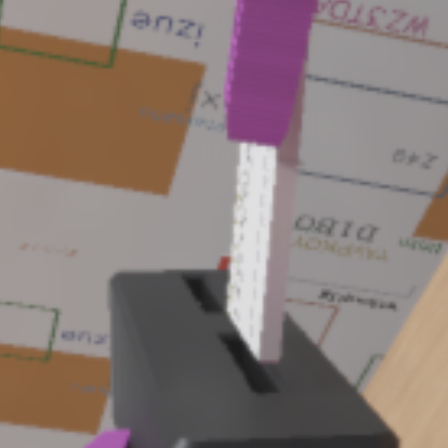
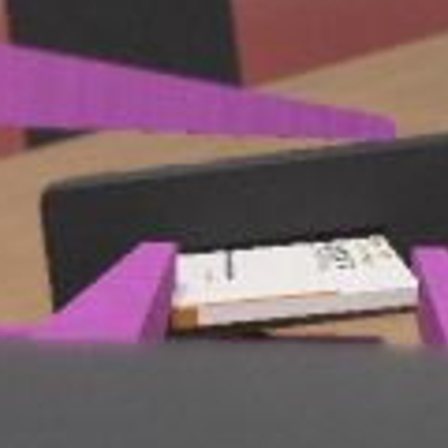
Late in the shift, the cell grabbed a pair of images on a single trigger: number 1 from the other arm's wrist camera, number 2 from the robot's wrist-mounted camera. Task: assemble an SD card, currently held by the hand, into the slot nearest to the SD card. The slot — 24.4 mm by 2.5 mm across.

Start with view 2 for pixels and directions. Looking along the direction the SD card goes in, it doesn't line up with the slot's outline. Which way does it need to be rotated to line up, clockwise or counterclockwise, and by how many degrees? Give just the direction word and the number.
counterclockwise 2
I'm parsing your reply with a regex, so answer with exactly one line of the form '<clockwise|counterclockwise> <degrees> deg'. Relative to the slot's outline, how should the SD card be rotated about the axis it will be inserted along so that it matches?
counterclockwise 2 deg
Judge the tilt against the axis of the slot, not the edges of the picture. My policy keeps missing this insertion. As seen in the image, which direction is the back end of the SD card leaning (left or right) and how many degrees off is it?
Right, 2 degrees
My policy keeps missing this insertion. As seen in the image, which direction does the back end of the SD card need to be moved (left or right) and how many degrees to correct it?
Left, 2 degrees
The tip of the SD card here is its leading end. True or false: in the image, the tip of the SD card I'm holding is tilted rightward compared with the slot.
False
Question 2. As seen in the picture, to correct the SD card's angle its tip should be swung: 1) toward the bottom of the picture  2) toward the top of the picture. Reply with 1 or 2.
1
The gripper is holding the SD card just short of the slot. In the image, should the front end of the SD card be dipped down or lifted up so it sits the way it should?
down
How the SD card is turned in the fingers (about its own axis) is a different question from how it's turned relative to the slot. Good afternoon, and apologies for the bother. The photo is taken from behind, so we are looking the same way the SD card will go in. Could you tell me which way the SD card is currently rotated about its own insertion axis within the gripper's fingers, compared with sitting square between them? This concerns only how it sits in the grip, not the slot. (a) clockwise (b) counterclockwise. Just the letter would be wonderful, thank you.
b
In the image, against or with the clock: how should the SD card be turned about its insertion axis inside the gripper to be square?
with the clock
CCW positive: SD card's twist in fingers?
+6°
